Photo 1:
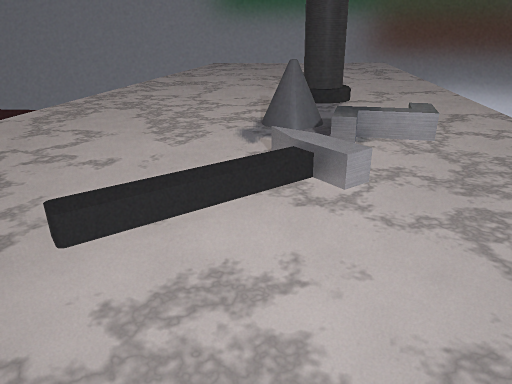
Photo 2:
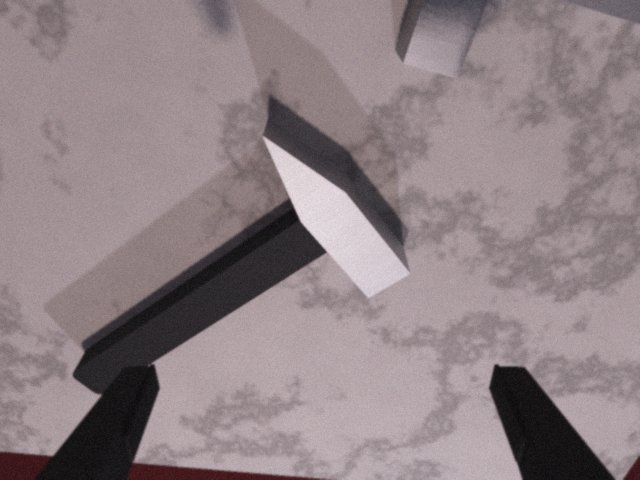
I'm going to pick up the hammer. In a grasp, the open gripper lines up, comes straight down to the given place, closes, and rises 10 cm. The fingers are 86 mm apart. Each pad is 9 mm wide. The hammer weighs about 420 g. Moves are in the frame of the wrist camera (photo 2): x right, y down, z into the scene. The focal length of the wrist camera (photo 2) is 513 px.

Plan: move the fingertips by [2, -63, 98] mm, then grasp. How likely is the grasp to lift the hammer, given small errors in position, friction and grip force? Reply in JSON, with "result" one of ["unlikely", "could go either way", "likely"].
{"result": "could go either way"}

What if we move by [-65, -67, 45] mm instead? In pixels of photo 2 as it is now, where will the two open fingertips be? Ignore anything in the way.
[11, 148] and [259, 147]

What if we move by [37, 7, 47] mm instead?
[305, 360] and [551, 361]
